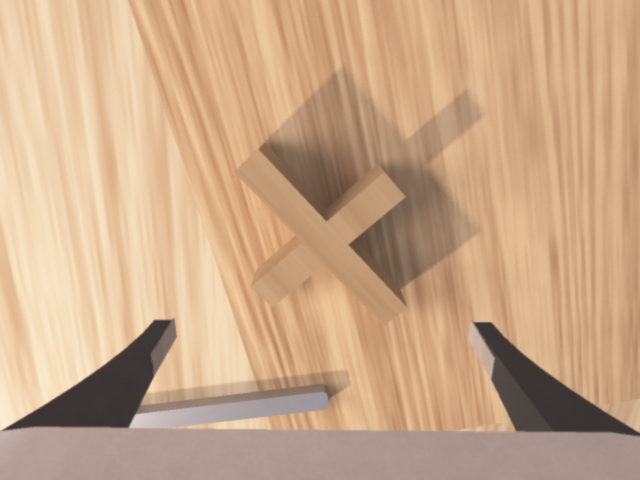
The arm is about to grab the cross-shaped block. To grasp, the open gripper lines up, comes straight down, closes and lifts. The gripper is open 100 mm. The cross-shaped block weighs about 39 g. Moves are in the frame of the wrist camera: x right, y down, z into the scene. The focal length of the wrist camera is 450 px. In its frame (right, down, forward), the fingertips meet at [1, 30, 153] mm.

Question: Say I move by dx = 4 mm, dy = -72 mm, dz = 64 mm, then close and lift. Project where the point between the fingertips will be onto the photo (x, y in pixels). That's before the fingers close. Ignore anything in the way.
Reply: [329, 153]

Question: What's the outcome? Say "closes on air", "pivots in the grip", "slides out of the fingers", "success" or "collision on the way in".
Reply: slides out of the fingers

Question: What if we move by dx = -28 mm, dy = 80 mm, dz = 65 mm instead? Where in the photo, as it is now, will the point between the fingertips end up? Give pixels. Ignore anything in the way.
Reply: [263, 466]

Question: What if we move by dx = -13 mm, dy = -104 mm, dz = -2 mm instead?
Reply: [283, 18]
